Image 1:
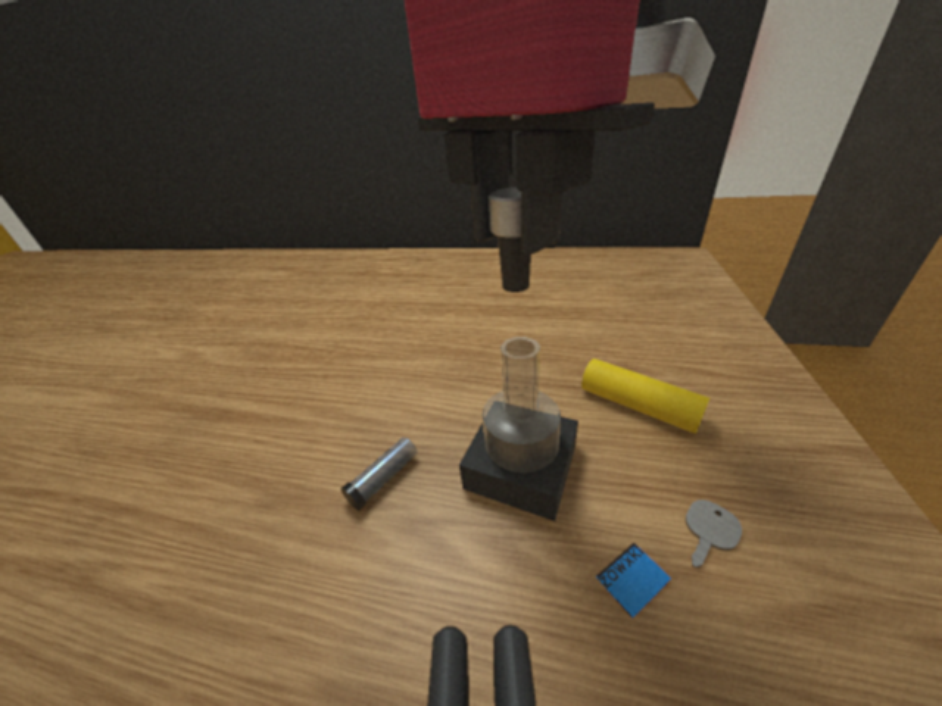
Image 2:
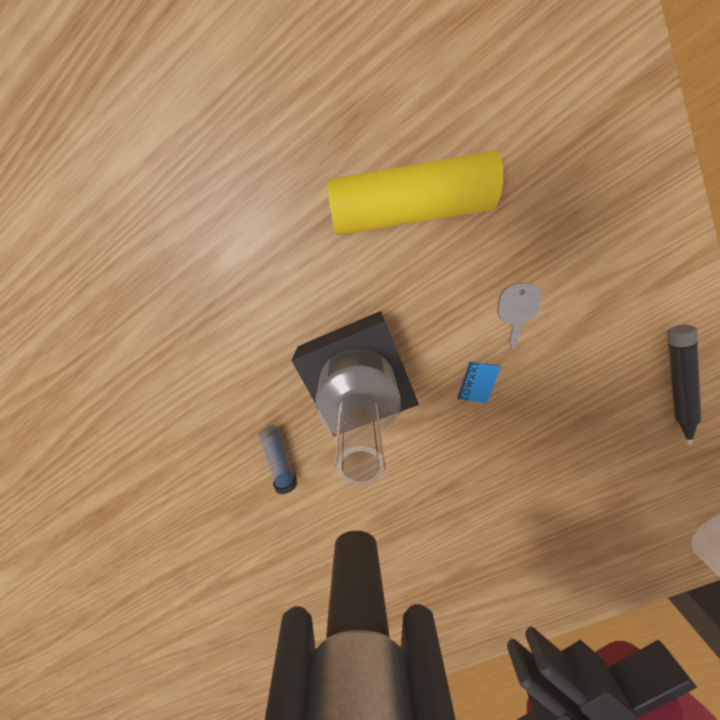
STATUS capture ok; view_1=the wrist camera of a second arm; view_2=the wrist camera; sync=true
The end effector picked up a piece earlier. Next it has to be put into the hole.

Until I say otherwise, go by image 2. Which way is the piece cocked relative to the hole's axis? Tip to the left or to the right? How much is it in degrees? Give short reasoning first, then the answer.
Tip at (355,545)
30 mm back along its center line: (358,658)
If it were straight, that would be at (357,658)
The difference has a component of 0.6 px to the right
At about 4.06 px/mm, that's 0.6 / 4.06 = 0.1 mm
Its rear end leans asin(0.1 / 30) = 0° that way
Final answer: 0 deg

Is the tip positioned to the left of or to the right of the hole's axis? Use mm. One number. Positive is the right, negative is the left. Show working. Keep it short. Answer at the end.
Tip at (355,545), hole at (360,466)
Gap along the axis ≈ 37.5 mm
Pushed straight in, it lands at (354,466)
Its miss has a component of 5.9 px to the left
Scale that way ≈ 2.26 px/mm
Offset = 5.9 / 2.26 = 2.6 mm
Final answer: -2.6

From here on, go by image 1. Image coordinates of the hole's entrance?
(520,347)

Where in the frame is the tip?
(515,286)

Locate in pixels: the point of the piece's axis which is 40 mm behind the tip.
(514,206)

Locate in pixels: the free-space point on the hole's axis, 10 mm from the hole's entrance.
(520,332)

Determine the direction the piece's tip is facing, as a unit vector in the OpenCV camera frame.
[0.08, 0.82, 0.57]

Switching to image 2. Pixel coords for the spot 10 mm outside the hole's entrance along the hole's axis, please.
(361,483)

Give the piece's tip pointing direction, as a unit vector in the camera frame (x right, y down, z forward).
[0.00, -0.40, 0.92]

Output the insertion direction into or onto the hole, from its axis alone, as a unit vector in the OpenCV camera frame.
[0.00, -0.40, 0.92]

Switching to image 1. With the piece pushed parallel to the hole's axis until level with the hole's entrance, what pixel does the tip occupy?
(516,345)

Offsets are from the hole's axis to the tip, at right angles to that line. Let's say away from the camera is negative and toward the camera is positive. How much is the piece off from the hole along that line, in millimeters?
-1.8 mm

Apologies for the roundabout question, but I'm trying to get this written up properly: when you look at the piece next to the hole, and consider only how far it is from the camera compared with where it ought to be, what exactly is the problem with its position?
It's too far from the camera
